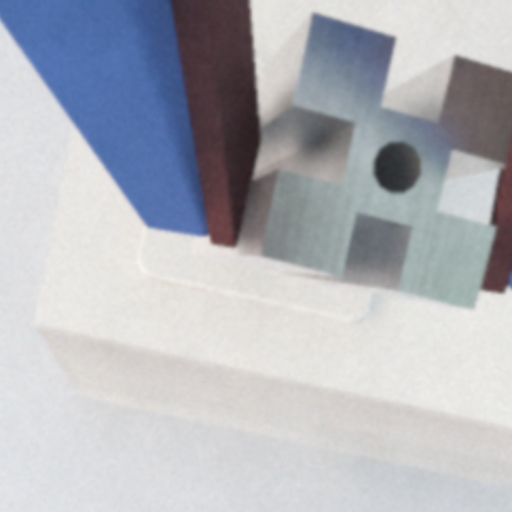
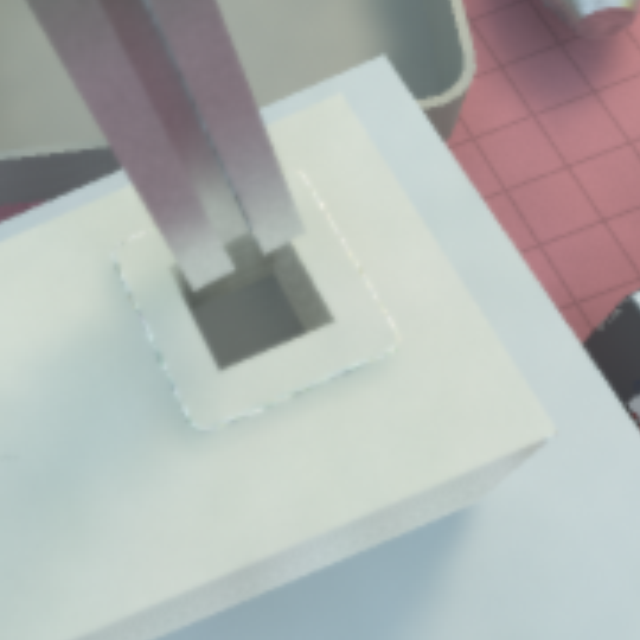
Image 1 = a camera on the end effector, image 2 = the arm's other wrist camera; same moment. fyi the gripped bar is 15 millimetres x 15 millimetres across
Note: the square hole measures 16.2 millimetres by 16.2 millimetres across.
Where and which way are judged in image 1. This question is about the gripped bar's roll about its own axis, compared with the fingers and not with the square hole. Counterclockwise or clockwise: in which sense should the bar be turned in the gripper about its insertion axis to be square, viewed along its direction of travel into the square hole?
Counterclockwise
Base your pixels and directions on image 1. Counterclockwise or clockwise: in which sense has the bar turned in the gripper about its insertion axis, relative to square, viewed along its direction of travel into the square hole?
Clockwise
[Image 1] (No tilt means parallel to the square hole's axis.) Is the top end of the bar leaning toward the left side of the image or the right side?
Right side
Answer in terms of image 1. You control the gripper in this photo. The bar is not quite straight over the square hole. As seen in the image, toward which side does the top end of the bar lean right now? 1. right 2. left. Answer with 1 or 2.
1
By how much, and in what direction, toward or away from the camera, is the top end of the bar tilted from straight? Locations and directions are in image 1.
16.0° toward the camera
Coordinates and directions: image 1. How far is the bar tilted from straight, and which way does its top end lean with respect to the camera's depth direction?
16.0 degrees, top end toward the camera
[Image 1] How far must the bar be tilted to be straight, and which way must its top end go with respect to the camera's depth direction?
16.0 degrees, top end away from the camera
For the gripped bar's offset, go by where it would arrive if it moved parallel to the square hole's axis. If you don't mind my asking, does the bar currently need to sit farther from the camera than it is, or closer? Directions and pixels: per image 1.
farther
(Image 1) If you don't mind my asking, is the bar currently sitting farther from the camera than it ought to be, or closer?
closer
